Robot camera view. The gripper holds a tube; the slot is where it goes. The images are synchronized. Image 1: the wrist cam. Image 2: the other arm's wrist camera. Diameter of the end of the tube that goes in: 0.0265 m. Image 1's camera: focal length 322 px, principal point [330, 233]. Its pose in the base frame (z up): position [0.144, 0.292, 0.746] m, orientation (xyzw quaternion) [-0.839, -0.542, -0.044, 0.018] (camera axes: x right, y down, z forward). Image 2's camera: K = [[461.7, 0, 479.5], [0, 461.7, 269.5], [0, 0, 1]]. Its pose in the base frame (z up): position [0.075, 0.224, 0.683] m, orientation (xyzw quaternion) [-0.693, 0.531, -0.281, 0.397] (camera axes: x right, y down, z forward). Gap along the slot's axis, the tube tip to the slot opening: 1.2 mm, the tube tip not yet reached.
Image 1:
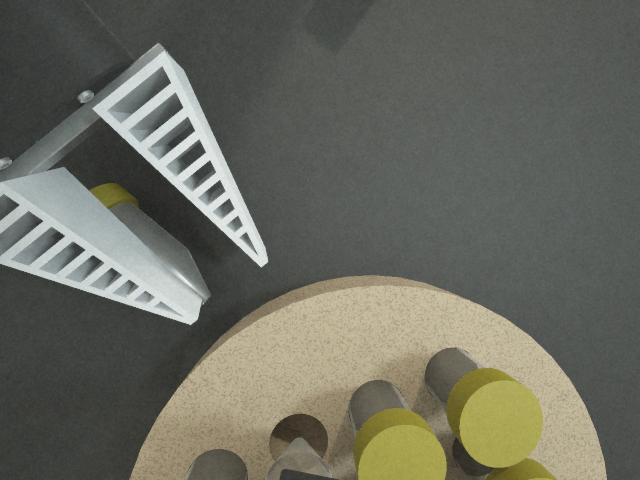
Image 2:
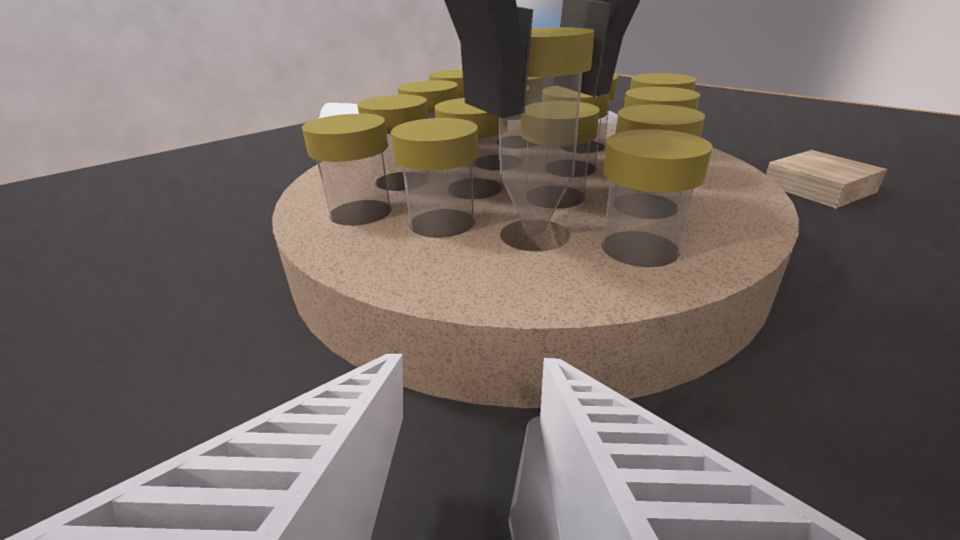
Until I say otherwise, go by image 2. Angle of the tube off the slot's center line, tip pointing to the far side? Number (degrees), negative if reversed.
0

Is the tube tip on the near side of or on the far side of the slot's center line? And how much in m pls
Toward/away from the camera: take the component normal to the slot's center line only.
0.000 m
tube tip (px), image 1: [298, 444]
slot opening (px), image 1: [298, 442]
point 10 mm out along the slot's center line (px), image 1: [298, 458]
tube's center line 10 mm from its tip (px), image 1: [298, 460]
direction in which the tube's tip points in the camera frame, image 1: [-0.09, -0.02, 1.00]
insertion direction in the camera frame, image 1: [-0.09, -0.02, 1.00]
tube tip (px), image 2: [534, 231]
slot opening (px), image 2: [534, 234]
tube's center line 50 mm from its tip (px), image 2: [539, 95]
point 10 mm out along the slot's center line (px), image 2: [535, 210]
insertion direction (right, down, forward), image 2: [0.03, 0.85, 0.53]
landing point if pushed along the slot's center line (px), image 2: [534, 234]
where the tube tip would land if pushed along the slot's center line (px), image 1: [298, 442]
